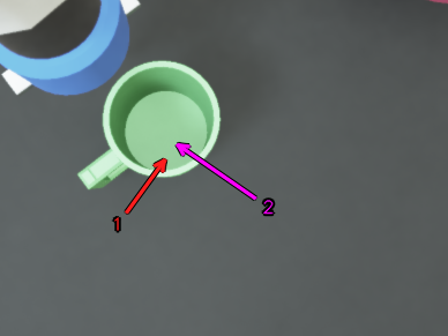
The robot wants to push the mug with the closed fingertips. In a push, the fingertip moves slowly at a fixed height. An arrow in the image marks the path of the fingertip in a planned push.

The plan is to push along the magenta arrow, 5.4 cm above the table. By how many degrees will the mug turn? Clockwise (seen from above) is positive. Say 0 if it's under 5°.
0
